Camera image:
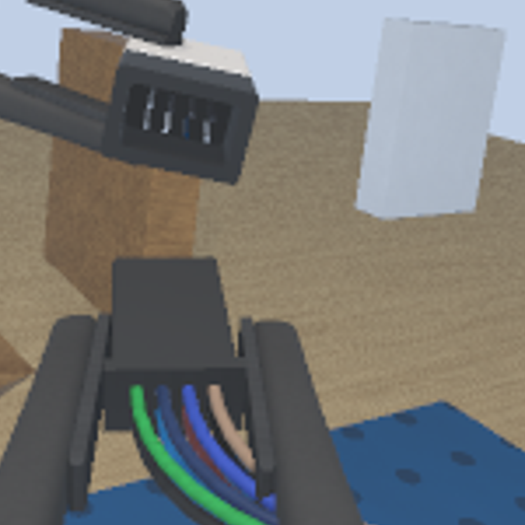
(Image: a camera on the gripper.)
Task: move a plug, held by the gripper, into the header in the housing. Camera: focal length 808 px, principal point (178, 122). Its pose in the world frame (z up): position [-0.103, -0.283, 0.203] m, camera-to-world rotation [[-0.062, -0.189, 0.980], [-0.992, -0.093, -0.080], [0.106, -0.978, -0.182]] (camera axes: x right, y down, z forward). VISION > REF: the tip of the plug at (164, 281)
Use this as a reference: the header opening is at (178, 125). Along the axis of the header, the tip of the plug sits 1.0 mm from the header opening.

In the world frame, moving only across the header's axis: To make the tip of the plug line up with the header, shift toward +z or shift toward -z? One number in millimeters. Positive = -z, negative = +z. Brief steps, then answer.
Move to the right ≈ 1.0 mm, along [-0.07, -1.00, 0.06]
Move further from the camera ≈ -23.3 mm, along [0.08, -0.06, -0.99]
z: 1.0 × 0.06 + -23.3 × -0.99 = 23.1 mm
Answer: -23.1
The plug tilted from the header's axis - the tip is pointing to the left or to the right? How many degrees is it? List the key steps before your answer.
Tip at (164, 281)
20 mm back along its center line: (172, 369)
If it were straight, that would be at (160, 356)
The difference has a component of 12.7 px to the right
At about 8.16 px/mm, that's 12.7 / 8.16 = 1.6 mm
Its back end leans asin(1.6 / 20) = 5° that way, so its tip points to the left
Answer: 5 deg left
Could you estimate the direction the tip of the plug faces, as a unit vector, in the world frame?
[0.98, 0.02, 0.18]
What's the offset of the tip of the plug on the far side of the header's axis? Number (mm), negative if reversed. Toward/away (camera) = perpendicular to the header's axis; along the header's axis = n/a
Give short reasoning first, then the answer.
Tip at (164, 281), header at (178, 125)
Gap along the axis ≈ 1.0 mm
Pushed straight in, it lands at (164, 277)
Its miss has a component of 152.4 px further from the camera
Scale that way ≈ 6.53 px/mm
Offset = 152.4 / 6.53 = 23.3 mm
Answer: 23.3
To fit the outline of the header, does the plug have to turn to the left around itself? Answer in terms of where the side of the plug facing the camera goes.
no
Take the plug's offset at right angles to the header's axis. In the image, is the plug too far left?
Yes
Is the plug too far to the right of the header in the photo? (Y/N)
N
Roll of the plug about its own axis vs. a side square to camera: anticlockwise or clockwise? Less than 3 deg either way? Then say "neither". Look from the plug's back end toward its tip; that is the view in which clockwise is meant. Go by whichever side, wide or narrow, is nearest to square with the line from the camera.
clockwise
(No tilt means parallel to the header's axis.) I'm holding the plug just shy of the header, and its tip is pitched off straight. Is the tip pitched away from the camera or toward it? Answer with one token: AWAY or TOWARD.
TOWARD
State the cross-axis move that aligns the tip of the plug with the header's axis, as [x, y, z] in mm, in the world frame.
[-2.0, 0.5, 23.3]
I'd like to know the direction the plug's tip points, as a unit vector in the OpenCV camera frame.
[-0.06, -0.36, 0.93]
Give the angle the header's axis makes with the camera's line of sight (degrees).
16
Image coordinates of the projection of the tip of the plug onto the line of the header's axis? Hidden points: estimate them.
(178, 127)
